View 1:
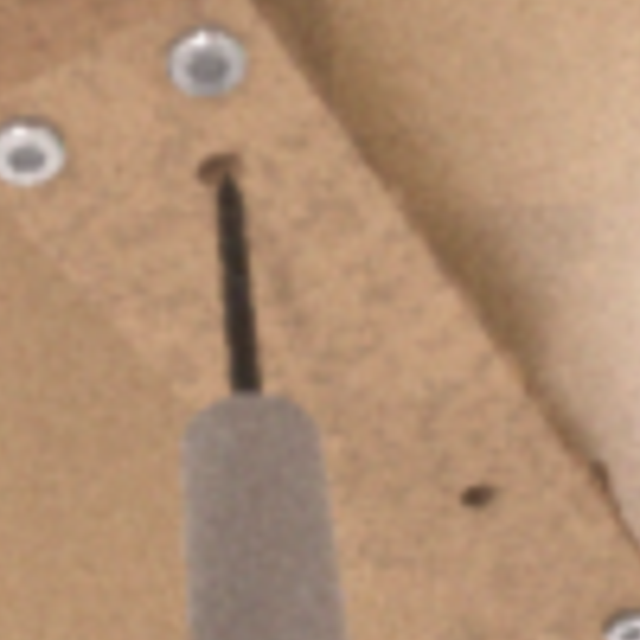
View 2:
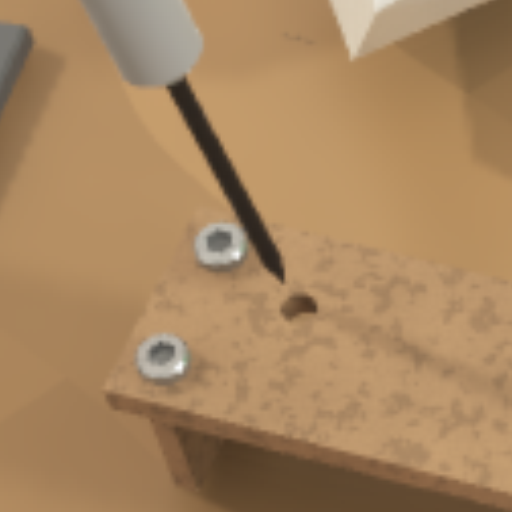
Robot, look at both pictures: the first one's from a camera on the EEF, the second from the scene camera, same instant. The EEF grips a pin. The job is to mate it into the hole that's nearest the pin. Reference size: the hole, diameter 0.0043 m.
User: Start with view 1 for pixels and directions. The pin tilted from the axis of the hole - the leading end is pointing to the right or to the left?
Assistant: Right
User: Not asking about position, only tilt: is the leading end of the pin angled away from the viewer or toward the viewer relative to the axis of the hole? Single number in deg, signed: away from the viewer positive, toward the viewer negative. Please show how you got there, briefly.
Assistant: If it were straight, the pin would be seen about 44° from end-on
It's seen about 31° from end-on
Its back end leans 44 - 31 = 13° toward the viewer, so its leading end points away from the viewer
Answer: 13
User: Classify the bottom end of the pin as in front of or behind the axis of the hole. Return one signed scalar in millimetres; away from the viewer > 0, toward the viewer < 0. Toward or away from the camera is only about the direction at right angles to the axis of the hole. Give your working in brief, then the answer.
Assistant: View 1: leading end at (226, 174), hole at (221, 171)
View 2: leading end at (284, 282), hole at (299, 308)
Let g be the gap along the axis, d the offset away from view 1's camera, and s the offset to the right in view 1
s ≈ 0.4 mm
In view 1 it looks 0.3 mm out along the axis: 0.69 g + 0.72 d = 0.3
In view 2 it looks 3.4 mm out along the axis: 0.62 g - 0.67 d + 0.4 s = 3.4
Solving: g = 2.8 mm, d = -2.3 mm
Answer: -2.3
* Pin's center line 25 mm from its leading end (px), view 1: (242, 351)
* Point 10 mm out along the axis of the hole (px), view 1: (233, 256)
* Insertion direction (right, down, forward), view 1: [-0.14, -0.78, 0.61]
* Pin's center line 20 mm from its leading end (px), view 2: (218, 161)
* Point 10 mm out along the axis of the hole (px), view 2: (282, 256)
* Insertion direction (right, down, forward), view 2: [0.05, 0.49, 0.87]
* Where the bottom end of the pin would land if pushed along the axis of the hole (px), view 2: (288, 296)
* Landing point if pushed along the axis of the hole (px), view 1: (223, 152)
